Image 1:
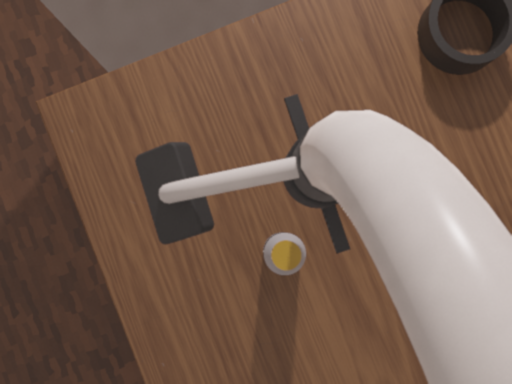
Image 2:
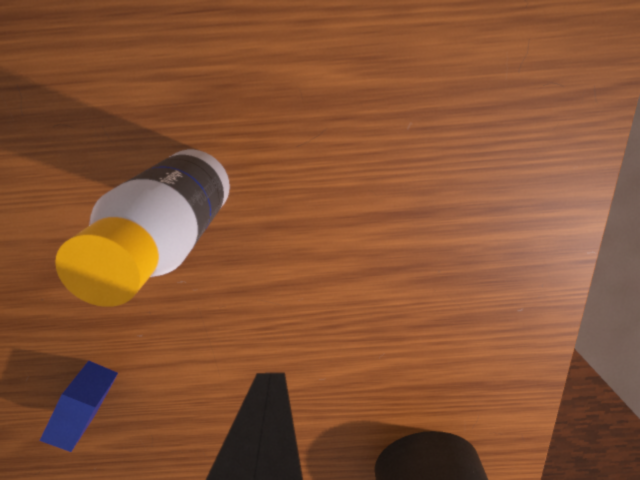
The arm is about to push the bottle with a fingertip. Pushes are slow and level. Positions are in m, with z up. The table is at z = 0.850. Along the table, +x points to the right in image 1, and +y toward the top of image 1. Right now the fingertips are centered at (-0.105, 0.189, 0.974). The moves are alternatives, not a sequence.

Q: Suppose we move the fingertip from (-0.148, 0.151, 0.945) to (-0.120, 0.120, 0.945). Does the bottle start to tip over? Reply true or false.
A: true

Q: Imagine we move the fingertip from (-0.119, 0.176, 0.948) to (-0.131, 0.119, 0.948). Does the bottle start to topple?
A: Yes
